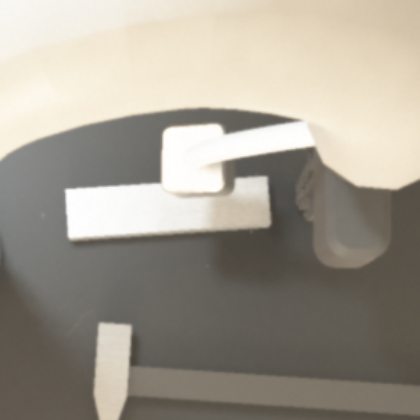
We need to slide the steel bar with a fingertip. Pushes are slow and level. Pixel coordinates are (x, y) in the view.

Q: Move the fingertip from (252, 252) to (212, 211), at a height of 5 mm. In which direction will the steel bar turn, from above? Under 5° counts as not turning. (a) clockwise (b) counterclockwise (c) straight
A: b
